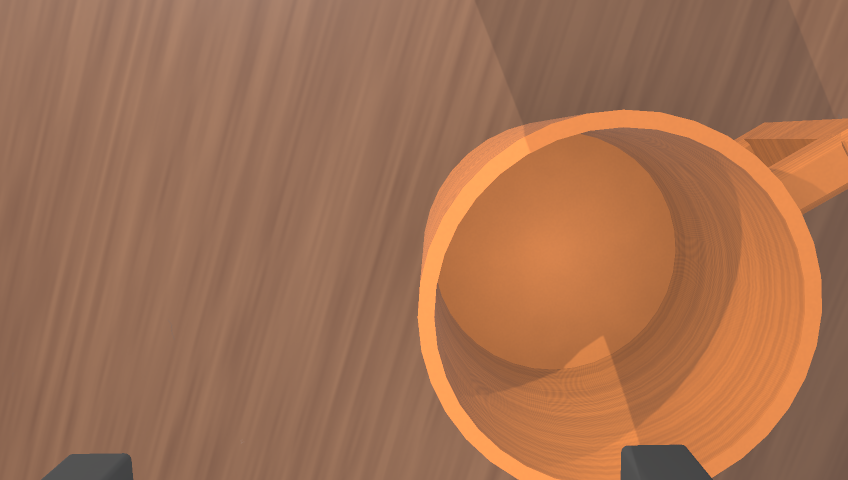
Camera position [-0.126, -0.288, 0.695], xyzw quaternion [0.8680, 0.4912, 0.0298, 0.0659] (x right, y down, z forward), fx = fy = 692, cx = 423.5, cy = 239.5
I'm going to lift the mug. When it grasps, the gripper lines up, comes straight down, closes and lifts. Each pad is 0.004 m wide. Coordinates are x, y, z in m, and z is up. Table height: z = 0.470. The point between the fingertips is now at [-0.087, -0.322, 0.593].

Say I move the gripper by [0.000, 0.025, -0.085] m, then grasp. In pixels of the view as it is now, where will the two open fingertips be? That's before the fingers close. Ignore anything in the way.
[339, 283] and [616, 277]

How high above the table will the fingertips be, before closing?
0.038 m

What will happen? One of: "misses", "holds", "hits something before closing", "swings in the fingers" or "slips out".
holds

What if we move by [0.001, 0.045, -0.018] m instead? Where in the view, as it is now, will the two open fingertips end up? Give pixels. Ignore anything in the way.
[389, 308] and [821, 300]

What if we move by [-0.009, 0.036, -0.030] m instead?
[326, 275] and [720, 268]

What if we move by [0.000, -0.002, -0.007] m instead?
[143, 458] and [600, 451]

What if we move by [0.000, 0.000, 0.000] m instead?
[133, 473] and [620, 466]

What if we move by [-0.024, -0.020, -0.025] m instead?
[35, 360] and [431, 353]
